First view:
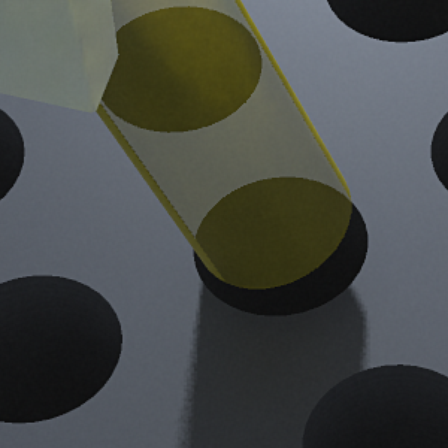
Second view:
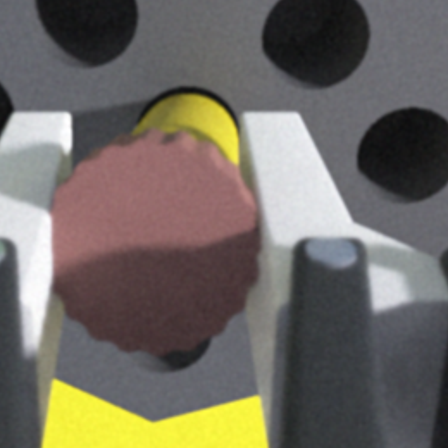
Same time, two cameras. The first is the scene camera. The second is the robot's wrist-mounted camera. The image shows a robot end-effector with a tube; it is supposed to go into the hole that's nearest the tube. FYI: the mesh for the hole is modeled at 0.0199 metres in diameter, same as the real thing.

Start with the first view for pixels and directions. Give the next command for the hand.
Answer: Swing the tube's back end 13 degrees right, pivoting on its tip. Then push it straight in.
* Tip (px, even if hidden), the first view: [276, 224]
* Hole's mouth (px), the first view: [281, 245]
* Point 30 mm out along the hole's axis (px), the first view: [244, 72]
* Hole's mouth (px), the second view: [187, 136]
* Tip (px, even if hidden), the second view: [187, 143]
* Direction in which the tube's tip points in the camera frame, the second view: [0.08, -0.13, 0.99]
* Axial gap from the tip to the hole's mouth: 4.0 mm
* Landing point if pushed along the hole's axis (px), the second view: [187, 136]
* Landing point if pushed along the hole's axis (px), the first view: [280, 245]

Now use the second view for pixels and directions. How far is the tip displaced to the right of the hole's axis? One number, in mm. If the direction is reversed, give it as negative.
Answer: -0.1
